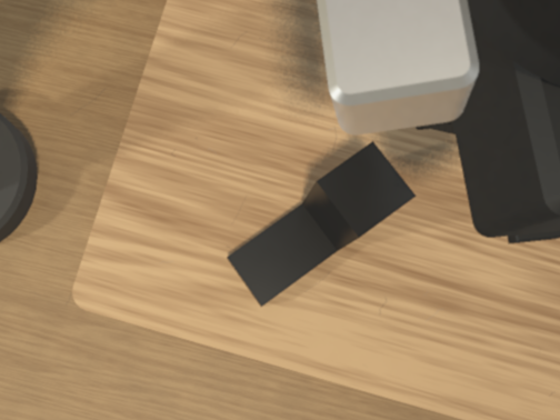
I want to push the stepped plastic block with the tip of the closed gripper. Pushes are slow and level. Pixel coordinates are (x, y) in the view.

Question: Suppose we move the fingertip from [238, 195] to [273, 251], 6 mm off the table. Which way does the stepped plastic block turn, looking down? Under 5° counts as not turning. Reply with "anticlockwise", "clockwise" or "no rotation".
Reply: anticlockwise
